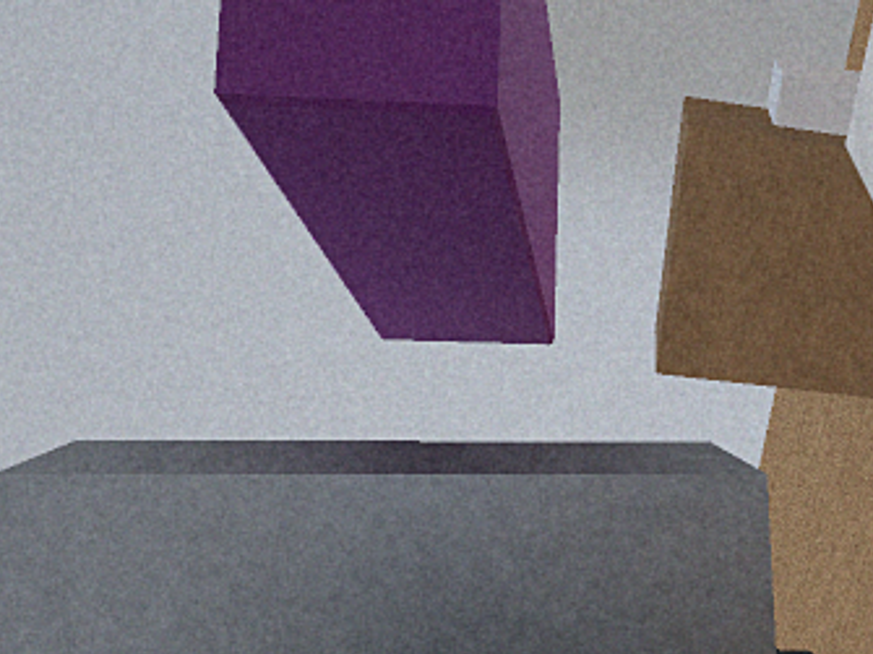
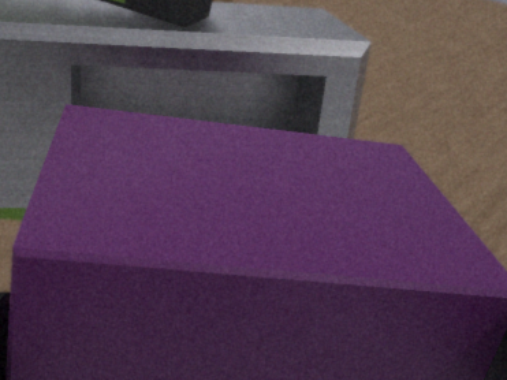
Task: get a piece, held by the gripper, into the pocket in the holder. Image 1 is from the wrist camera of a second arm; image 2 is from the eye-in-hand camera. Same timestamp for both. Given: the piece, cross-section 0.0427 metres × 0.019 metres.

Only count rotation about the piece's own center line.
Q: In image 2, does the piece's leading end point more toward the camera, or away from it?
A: away
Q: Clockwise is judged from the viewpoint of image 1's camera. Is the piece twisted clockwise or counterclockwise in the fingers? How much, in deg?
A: counterclockwise, 11 degrees
